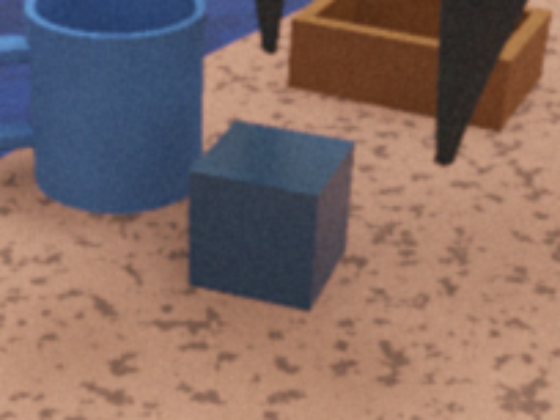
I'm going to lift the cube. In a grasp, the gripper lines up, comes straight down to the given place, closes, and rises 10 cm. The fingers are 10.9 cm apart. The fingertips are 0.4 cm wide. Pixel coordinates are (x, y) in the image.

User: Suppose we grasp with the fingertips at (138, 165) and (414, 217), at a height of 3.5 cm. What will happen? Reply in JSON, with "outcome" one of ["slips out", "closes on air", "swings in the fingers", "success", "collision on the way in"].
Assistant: {"outcome": "success"}
